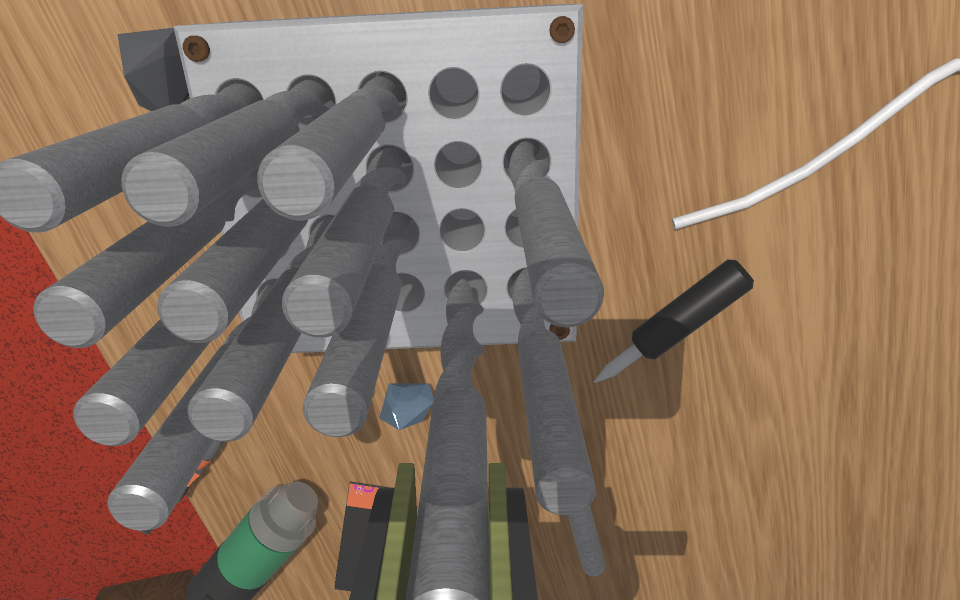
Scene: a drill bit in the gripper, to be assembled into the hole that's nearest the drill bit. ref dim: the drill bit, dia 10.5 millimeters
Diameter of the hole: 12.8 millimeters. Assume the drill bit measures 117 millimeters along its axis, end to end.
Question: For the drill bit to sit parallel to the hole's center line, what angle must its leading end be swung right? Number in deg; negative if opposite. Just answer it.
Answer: -0.4

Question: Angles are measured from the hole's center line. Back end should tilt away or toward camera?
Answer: away

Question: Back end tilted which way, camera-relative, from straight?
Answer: Toward the camera.

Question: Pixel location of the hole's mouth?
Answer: (465, 290)

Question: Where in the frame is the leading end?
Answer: (465, 295)

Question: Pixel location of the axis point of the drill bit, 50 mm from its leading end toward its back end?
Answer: (461, 372)

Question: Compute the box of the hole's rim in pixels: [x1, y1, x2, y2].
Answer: [444, 271, 486, 309]

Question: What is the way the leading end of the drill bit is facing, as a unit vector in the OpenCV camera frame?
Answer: [0.00, -0.34, 0.94]

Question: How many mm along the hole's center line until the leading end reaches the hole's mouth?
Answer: 4.4 mm

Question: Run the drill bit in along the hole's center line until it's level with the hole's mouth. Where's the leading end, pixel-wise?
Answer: (465, 289)

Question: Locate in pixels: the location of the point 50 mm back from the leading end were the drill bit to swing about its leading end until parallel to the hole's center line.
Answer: (461, 390)
